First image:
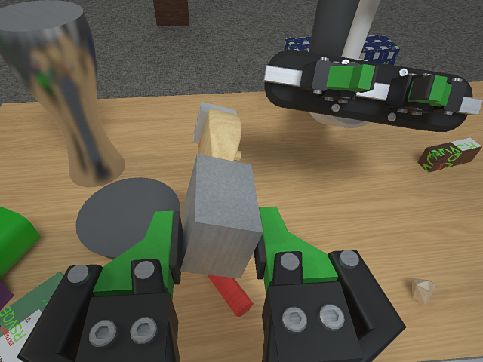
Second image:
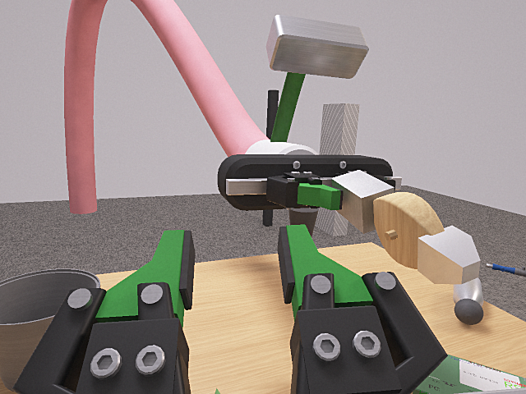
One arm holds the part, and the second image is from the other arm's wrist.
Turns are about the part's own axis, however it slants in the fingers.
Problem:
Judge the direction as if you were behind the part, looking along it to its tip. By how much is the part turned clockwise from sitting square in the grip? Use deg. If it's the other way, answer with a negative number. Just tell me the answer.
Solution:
+16
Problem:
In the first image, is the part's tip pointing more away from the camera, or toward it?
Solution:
away
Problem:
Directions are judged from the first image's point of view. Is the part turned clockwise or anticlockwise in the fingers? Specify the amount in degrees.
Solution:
16° clockwise
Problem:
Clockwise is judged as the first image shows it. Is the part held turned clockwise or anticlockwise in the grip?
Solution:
clockwise
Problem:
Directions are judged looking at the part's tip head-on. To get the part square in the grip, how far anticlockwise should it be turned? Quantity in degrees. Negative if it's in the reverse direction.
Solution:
-16
